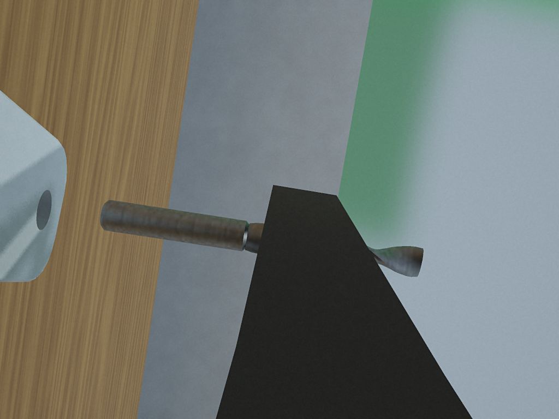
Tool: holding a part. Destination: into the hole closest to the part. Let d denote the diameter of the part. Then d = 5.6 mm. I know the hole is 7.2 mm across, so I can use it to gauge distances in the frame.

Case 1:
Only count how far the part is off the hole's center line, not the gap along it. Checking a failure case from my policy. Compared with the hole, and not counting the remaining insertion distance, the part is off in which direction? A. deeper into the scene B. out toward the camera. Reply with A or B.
A
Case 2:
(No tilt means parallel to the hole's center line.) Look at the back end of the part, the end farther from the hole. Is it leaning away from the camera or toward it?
Toward it
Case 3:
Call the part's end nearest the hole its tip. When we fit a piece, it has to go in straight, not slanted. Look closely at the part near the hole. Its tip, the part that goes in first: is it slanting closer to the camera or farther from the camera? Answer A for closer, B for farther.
B
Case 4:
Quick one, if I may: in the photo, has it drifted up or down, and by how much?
Up, 0.8 mm
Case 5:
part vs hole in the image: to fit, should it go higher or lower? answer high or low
low
